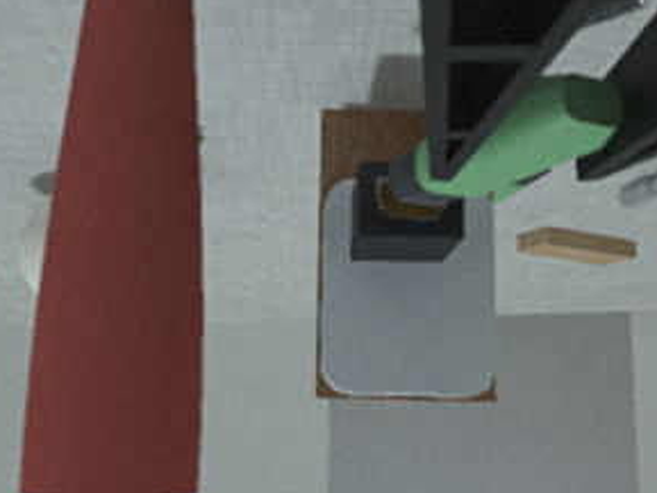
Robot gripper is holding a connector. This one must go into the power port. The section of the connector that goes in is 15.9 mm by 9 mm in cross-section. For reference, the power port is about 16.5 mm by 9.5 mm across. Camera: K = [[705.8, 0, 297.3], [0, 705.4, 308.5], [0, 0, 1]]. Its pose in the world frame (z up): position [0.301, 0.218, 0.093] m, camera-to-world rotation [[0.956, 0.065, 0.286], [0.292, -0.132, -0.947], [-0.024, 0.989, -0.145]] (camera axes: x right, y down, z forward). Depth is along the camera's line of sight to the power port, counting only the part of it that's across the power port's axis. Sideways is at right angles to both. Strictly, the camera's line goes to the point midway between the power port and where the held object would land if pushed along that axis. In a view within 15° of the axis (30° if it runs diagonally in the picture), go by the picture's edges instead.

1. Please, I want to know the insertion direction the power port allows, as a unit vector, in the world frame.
[0.29, -0.96, 0.00]
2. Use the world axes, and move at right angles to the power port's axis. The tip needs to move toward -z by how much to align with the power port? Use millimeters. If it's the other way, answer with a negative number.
-0.8
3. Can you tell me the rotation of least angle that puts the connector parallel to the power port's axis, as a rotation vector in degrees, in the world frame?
[-1, 0, 22]
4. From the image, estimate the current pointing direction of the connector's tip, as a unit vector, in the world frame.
[-0.10, -1.00, -0.02]
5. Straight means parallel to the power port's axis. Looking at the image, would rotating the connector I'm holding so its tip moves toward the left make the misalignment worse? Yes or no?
Yes
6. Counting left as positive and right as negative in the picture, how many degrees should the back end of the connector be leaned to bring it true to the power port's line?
21°
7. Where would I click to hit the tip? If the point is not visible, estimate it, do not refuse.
(417, 185)
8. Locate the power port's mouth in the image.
(412, 199)
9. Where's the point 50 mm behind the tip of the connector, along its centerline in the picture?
(572, 110)
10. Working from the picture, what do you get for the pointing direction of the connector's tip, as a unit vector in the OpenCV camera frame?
[-0.38, 0.10, 0.92]
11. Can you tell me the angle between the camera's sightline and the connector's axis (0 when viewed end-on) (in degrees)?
36°
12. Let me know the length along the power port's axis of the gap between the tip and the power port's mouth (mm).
8.3 mm
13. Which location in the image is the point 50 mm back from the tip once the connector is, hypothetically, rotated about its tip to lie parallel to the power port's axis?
(467, 91)
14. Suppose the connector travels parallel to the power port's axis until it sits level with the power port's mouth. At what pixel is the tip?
(412, 196)
